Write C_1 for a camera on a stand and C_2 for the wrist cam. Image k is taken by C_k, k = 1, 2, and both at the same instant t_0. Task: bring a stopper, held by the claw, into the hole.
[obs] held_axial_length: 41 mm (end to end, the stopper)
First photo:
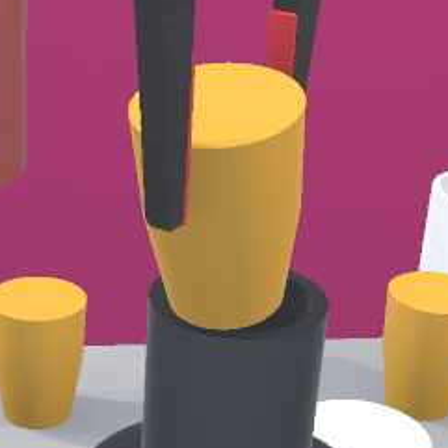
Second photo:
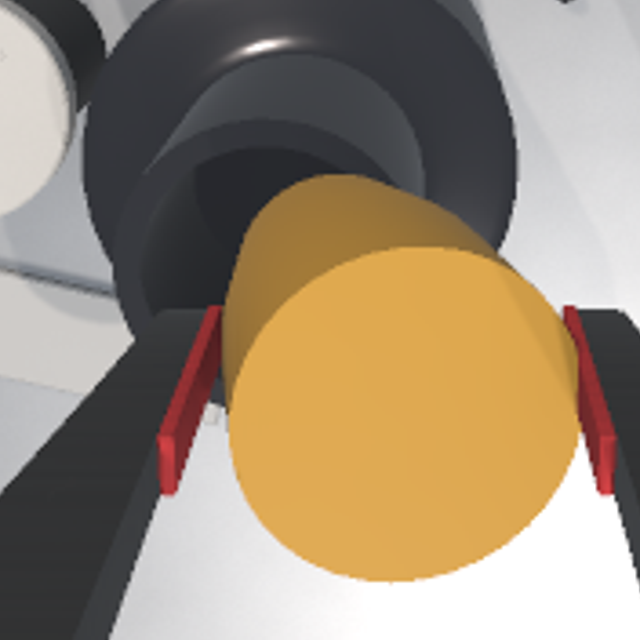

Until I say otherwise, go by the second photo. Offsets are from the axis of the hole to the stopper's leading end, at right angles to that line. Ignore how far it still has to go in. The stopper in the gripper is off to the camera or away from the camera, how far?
To the camera, 3.5 mm.
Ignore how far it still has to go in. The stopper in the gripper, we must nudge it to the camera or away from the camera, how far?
Away from the camera, 3.5 mm.
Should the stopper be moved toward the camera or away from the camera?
away from the camera
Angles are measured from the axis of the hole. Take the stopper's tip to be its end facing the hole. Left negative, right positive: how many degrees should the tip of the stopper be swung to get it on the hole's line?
11.5°
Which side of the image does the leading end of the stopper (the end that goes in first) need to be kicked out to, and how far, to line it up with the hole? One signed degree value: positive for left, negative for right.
-11.5°
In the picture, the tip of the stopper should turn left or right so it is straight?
right
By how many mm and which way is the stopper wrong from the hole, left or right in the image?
7.4 mm right
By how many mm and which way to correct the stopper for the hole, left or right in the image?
7.4 mm left
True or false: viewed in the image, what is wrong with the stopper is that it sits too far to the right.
True
